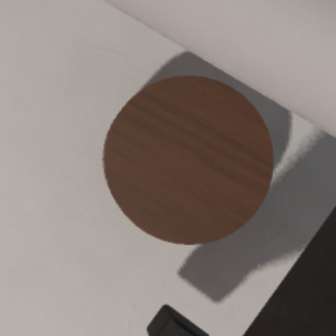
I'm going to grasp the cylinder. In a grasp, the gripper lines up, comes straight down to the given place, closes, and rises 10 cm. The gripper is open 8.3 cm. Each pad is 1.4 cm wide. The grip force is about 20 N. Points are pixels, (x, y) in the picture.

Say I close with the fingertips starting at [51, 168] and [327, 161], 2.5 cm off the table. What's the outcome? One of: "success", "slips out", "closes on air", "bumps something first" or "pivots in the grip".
success
